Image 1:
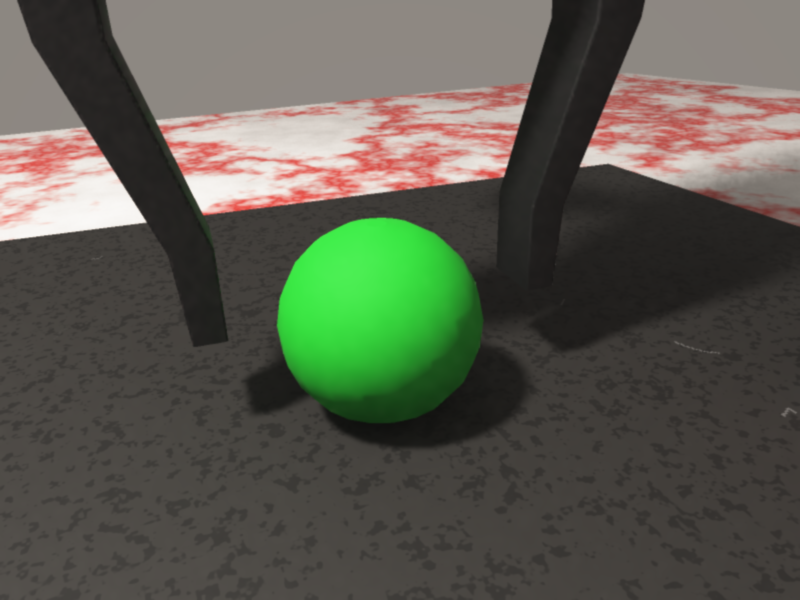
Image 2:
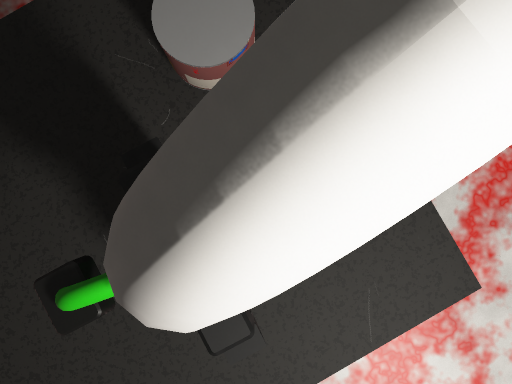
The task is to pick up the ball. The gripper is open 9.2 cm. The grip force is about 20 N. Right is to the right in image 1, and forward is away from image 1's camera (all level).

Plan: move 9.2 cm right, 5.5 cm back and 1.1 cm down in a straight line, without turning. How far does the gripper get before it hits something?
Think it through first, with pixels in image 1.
Path of the gripper's tip: [376, 299] to [754, 430]
Height above the table: 2.9 cm to 1.8 cm
After 2.2 cm, a finger hits the ball at [283, 340].
Answer: About 2.2 cm
